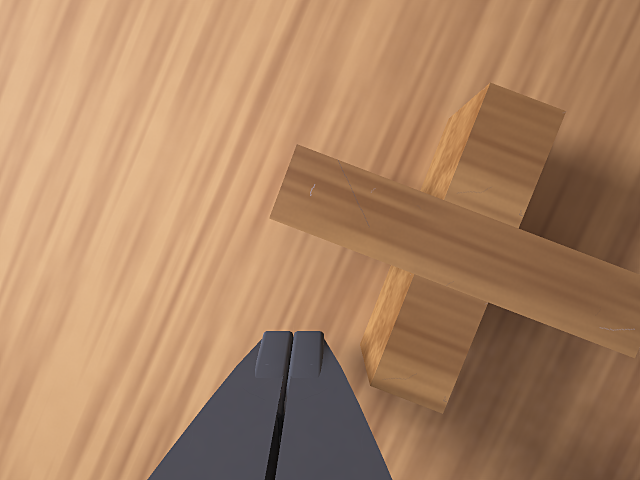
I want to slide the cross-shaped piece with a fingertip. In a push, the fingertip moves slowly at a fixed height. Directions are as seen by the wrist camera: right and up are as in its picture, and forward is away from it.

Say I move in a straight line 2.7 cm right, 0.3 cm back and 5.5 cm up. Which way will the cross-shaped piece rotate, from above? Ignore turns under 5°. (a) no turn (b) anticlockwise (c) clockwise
c
